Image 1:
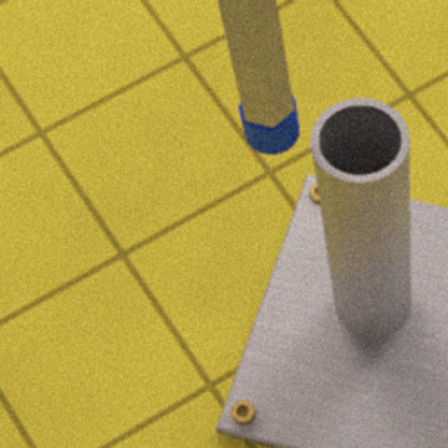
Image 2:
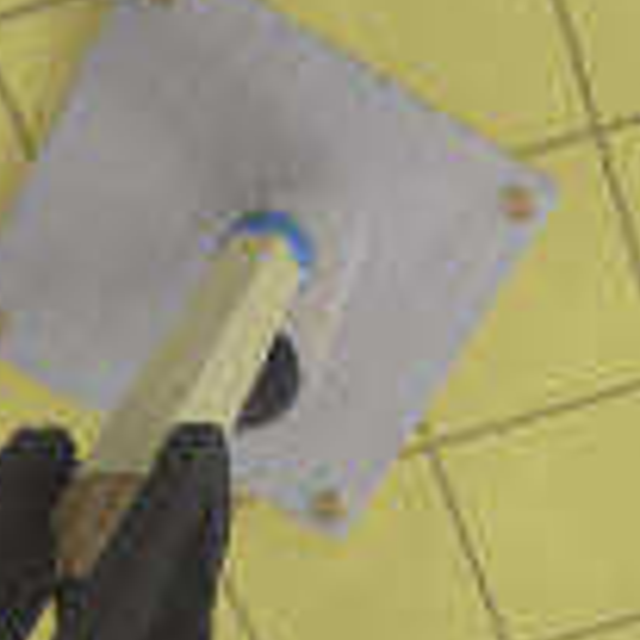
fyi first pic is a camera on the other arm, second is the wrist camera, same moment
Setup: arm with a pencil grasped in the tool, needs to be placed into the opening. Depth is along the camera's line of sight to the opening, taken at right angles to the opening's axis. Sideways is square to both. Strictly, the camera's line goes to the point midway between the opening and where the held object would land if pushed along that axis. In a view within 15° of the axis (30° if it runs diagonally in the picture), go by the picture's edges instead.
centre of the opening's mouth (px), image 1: x=360, y=139
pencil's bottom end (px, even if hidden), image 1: x=272, y=134
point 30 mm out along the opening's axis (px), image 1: x=351, y=28
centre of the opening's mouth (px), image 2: x=236, y=371
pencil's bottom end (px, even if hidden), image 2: x=270, y=249
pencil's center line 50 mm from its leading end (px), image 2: x=184, y=402
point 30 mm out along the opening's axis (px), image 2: x=186, y=468
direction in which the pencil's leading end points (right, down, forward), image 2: [-0.02, -0.43, 0.90]
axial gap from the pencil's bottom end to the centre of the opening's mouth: 0 mm
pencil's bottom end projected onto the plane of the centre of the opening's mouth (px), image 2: x=271, y=249
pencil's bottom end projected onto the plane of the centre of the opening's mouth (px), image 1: x=273, y=135

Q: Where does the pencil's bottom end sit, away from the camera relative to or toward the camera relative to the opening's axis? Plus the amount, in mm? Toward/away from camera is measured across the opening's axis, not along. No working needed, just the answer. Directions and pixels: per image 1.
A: away, 3 mm

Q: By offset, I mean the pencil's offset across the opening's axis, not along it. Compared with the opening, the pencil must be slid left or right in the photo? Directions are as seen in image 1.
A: Right

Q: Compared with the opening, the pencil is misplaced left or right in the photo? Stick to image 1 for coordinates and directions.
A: Left
